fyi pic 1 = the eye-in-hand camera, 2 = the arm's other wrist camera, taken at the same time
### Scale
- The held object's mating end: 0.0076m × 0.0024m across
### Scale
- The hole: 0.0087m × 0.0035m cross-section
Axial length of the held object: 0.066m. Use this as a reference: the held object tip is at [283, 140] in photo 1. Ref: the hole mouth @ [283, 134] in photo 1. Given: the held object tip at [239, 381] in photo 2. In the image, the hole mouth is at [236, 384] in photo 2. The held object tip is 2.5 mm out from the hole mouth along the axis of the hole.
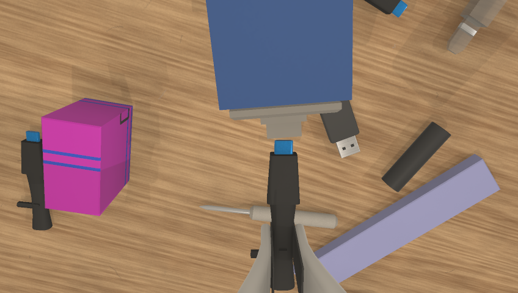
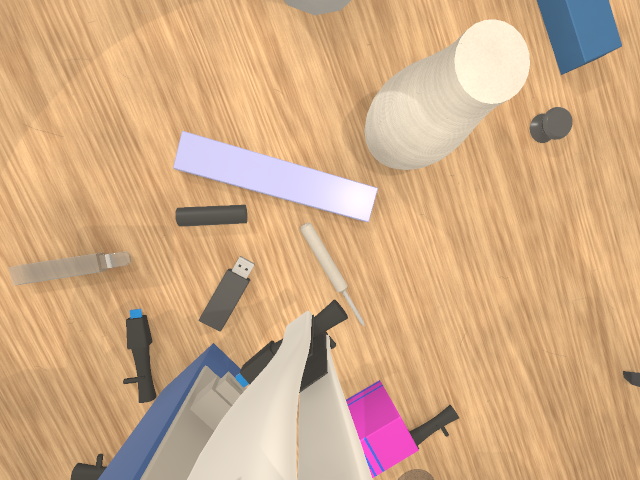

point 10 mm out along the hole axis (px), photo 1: [285, 156]
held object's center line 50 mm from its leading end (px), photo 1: [282, 252]
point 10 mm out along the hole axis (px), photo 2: [250, 371]
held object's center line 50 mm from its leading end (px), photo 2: [315, 327]
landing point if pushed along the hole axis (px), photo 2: [236, 385]
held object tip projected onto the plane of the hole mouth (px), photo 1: [283, 134]
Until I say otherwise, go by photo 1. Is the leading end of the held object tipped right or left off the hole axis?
right
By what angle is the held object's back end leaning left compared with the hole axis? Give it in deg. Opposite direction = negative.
4.2
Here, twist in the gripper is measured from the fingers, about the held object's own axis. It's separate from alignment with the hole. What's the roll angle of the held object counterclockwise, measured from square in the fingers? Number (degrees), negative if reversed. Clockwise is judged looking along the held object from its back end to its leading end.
0.0
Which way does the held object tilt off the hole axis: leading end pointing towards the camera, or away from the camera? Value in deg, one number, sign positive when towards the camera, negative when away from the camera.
-8.3
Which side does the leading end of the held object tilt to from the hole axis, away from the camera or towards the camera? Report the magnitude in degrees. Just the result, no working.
away, 8.3°
